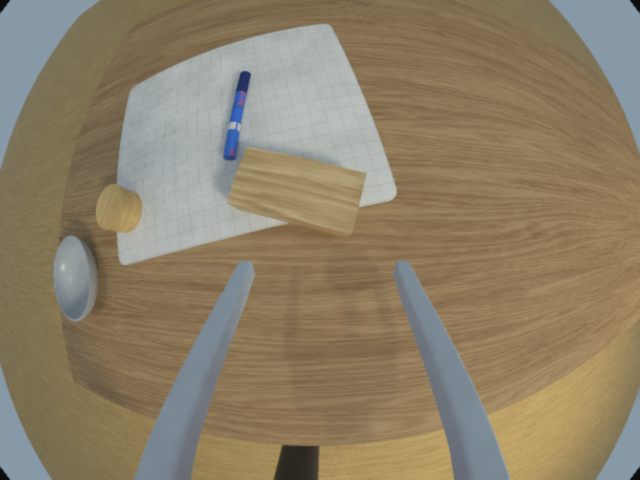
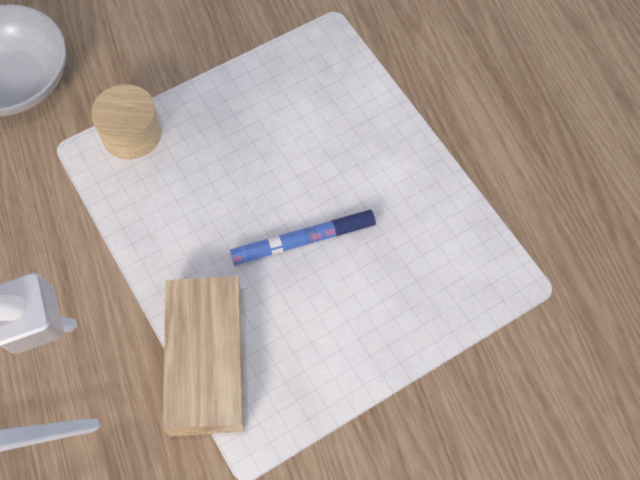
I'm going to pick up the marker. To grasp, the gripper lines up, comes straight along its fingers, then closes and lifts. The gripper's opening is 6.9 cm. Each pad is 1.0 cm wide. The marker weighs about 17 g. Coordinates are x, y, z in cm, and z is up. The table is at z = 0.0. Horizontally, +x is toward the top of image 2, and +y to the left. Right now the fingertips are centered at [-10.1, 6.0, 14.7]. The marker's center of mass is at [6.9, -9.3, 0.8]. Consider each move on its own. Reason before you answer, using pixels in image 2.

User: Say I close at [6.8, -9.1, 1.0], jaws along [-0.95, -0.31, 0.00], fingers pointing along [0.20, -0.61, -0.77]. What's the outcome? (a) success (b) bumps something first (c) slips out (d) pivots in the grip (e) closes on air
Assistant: Open fingertips: [290, 206] and [312, 269]
Their height above the table: 1.0 cm
Way in: clear.
The fingers overlap it by 1.2 cm from their tips.
Width at the pads: 1.5 cm
Once gripped, the pads press on it head-on.
Weight: about 17 g
Center of mass: [303, 237]
The pads can hold that.
Answer: a

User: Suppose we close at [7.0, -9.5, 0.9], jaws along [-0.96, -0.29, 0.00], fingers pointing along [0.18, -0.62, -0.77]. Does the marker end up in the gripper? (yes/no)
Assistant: Open fingertips: [295, 204] and [316, 267]
Their height above the table: 0.9 cm
Way in: clear.
The fingers overlap it by 1.3 cm from their tips.
Width at the pads: 1.5 cm
Once gripped, the pads press on it head-on.
Weight: about 17 g
Center of mass: [303, 237]
The pads can hold that.
Answer: yes

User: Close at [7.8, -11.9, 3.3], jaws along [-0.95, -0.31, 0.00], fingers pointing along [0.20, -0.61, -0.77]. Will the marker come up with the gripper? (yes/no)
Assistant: Open fingertips: [319, 186] and [343, 249]
Their height above the table: 3.3 cm
Way in: clear.
Between the pads: nothing. They close 1.8 cm short of it.
Answer: no
